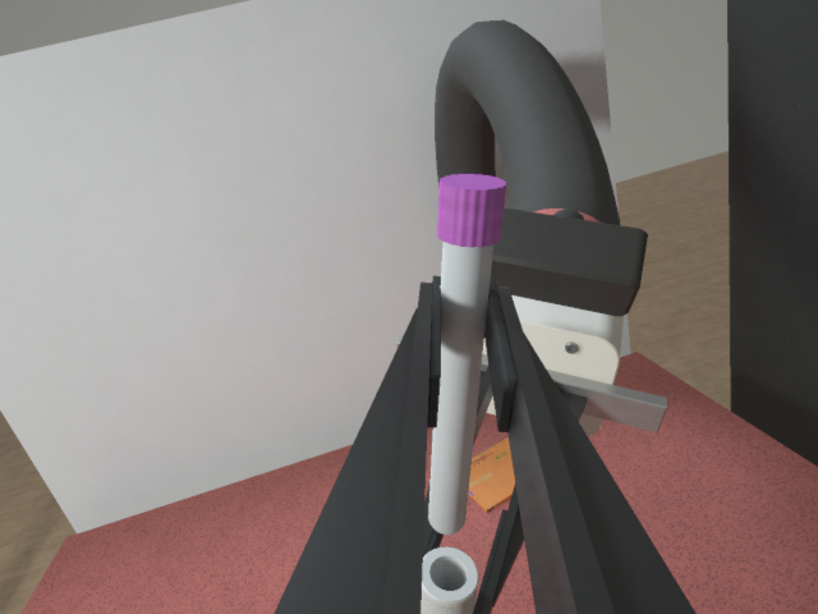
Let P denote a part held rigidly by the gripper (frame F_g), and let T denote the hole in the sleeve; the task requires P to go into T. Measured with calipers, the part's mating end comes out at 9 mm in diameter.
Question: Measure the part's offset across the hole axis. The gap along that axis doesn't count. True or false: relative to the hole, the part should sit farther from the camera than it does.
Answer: False
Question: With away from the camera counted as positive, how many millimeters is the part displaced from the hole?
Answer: 2.9 mm
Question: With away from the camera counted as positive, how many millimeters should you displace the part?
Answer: -2.9 mm
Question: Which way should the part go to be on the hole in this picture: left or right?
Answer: right
